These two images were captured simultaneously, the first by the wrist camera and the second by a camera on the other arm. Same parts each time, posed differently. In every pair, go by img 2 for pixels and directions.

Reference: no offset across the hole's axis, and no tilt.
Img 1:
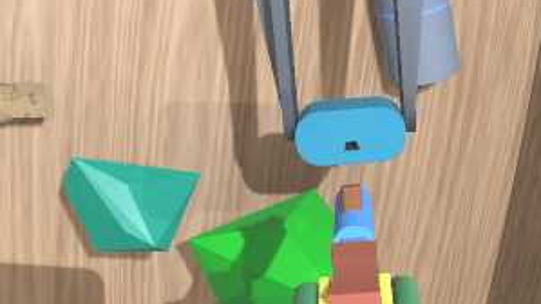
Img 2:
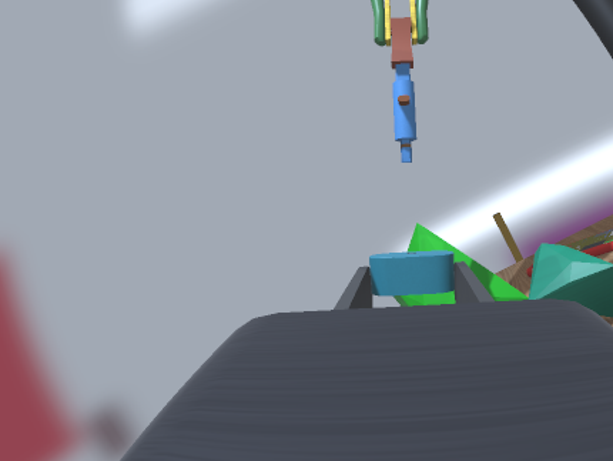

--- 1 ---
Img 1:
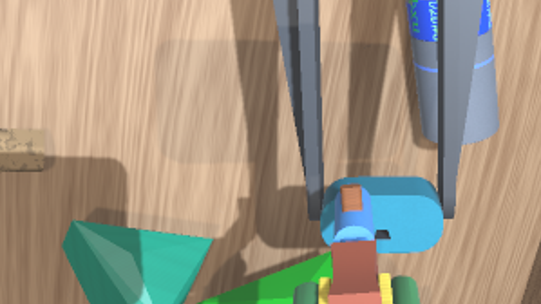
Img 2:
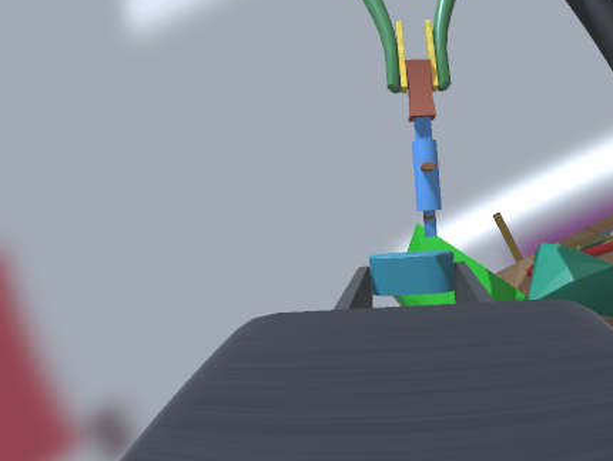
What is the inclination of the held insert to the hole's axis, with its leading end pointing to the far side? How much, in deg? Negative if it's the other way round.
+1
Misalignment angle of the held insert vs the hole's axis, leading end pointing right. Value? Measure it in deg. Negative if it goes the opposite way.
+2
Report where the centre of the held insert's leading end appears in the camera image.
(431, 236)
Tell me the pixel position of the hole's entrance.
(411, 253)
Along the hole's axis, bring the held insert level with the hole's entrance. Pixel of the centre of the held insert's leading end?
(432, 257)

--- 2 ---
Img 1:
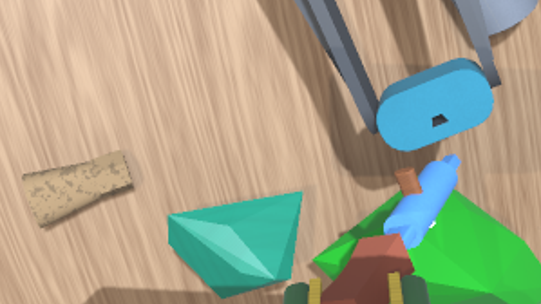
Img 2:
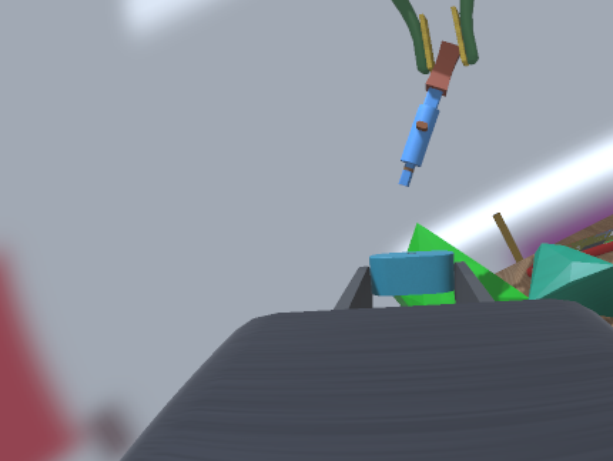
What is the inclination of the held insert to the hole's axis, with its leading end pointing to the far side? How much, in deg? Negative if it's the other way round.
+1
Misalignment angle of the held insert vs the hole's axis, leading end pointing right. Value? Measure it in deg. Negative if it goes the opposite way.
-21
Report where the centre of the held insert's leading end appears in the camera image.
(403, 185)
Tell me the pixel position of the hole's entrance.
(411, 253)
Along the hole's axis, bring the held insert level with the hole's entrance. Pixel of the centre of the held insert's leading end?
(406, 252)

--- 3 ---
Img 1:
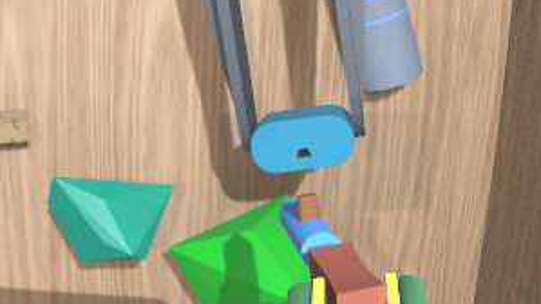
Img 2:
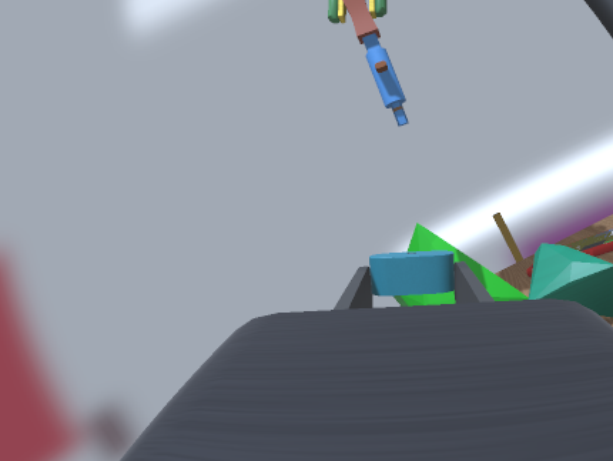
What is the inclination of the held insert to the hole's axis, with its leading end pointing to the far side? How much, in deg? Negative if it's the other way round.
+1
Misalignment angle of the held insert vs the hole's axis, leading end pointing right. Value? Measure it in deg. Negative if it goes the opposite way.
+17
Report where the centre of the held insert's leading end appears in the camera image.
(403, 124)
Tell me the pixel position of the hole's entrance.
(411, 253)
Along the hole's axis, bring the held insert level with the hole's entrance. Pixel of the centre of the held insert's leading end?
(409, 254)

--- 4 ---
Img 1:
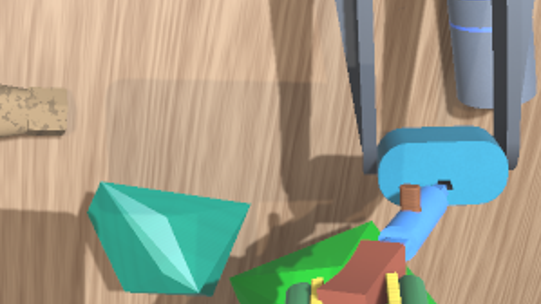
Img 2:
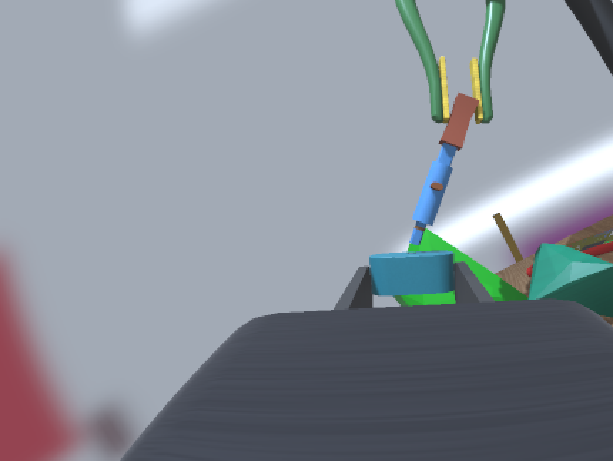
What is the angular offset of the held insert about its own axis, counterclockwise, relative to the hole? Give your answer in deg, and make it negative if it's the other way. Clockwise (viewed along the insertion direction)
+2
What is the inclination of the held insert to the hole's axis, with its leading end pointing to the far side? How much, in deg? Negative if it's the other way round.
-1
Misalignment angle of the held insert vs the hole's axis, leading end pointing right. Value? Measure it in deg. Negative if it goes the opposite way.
-22
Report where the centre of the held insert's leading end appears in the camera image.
(414, 244)
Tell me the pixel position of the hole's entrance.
(411, 253)
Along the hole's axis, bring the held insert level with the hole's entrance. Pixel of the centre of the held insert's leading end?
(414, 253)
